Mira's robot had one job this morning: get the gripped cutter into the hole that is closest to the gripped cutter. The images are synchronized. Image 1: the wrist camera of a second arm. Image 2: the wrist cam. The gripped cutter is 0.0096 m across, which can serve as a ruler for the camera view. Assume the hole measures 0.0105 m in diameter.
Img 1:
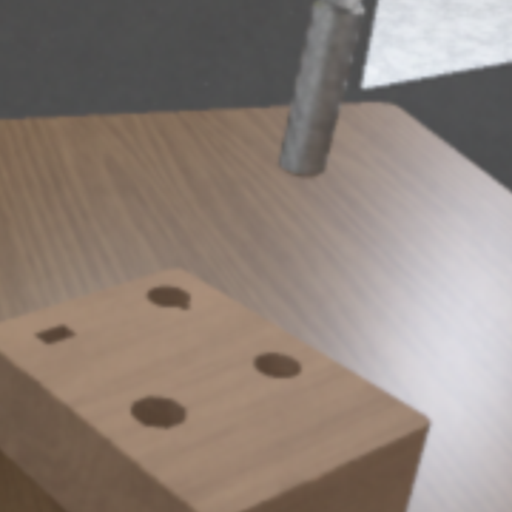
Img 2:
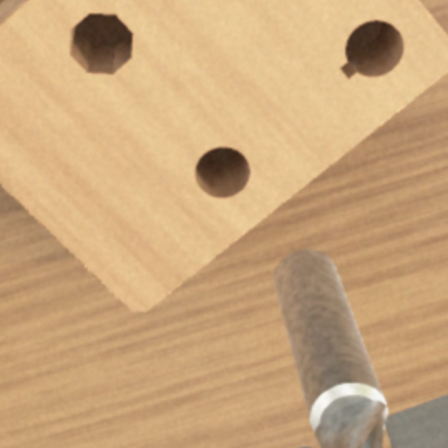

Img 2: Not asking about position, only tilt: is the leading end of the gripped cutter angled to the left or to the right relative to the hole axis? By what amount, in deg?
1° left
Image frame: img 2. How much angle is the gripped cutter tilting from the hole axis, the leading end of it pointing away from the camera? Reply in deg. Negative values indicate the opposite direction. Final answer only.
-4
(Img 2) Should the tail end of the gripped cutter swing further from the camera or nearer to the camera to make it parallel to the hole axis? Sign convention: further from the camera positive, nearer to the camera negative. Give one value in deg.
-4
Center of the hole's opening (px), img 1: (277, 365)
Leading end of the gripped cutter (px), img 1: (300, 170)
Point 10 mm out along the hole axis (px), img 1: (284, 326)
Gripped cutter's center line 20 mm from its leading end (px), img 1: (322, 75)
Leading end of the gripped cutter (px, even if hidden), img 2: (303, 273)
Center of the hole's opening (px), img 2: (222, 172)
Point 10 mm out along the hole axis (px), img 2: (226, 194)
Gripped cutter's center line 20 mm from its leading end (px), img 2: (328, 351)
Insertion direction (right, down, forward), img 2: [-0.04, -0.34, 0.94]
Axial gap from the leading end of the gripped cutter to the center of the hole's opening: 0.0418 m
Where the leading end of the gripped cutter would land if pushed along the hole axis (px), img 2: (271, 168)
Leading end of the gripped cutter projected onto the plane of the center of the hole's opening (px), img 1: (271, 343)
